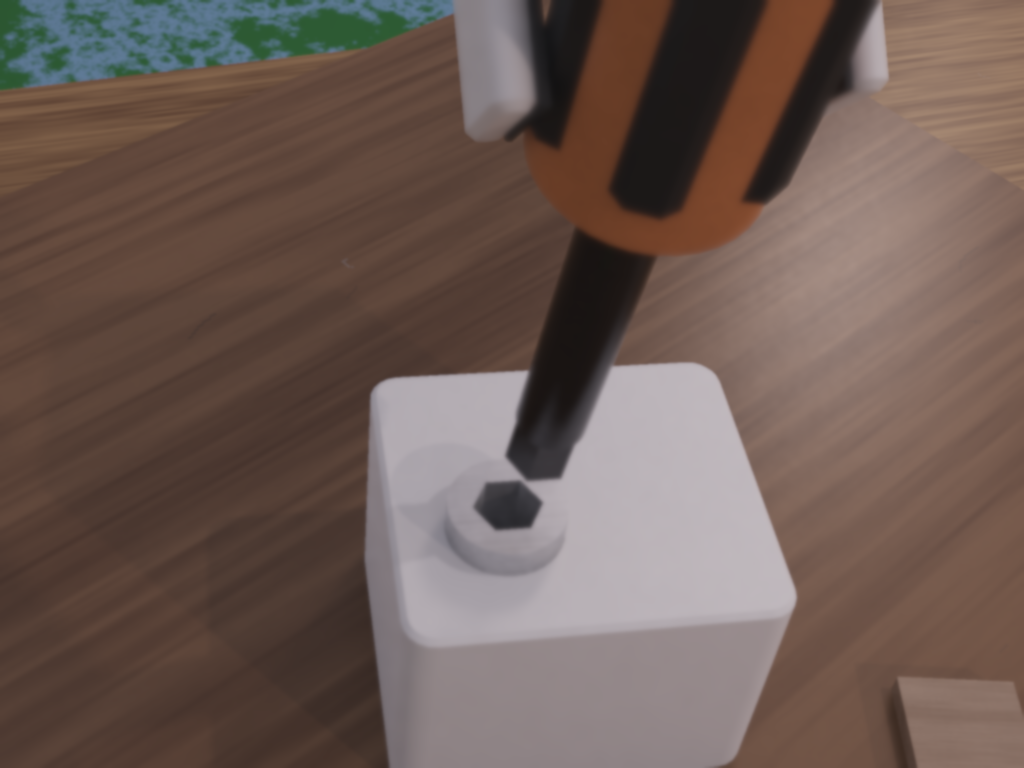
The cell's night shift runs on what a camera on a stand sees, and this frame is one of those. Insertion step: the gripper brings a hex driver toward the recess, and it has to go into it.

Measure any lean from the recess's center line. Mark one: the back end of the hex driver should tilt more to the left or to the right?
left

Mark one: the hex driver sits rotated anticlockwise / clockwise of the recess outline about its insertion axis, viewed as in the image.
anticlockwise

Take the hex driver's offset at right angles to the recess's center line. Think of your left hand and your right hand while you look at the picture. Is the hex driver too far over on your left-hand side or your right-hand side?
It's too far over on the right-hand side.

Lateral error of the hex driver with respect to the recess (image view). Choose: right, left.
Right

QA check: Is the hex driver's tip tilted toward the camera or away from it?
The tip is tilted 11° away from the camera.

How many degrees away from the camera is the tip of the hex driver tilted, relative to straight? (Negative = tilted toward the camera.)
11°

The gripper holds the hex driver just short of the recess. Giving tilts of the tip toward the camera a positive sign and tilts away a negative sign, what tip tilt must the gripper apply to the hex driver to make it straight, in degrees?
+11°
